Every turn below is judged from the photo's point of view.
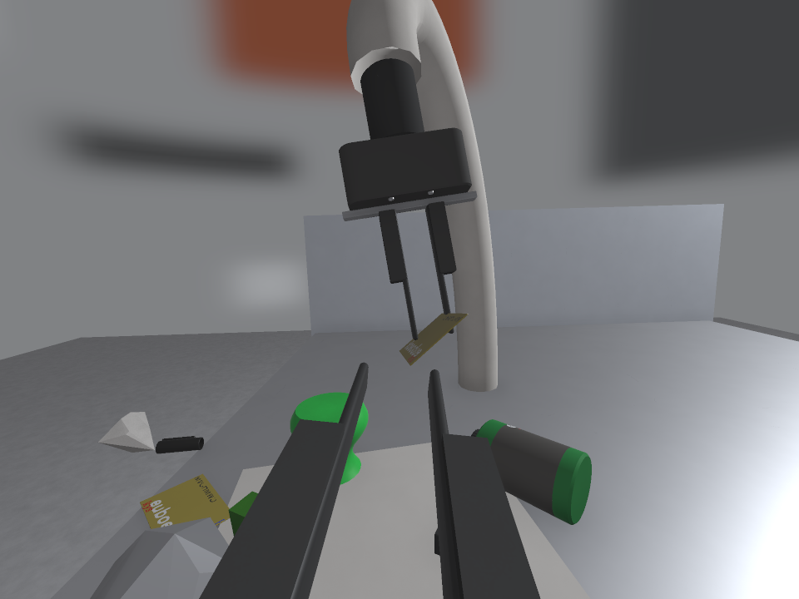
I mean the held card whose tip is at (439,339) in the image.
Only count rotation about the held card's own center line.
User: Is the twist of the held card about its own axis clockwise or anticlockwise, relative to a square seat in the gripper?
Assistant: anticlockwise

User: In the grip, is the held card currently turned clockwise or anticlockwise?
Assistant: anticlockwise
